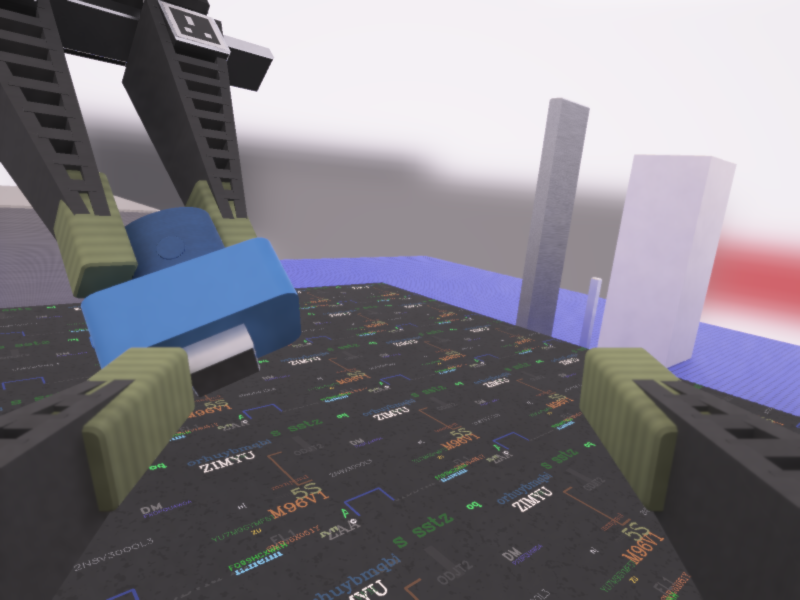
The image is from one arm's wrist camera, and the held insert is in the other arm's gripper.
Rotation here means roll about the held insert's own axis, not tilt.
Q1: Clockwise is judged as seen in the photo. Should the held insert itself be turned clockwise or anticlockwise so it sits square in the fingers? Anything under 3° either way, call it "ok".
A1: Clockwise
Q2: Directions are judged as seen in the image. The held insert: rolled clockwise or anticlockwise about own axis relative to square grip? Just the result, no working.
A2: Anticlockwise
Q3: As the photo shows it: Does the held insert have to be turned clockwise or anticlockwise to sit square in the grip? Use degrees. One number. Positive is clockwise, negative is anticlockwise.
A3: 29
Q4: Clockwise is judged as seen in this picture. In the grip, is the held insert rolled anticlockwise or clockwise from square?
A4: Anticlockwise
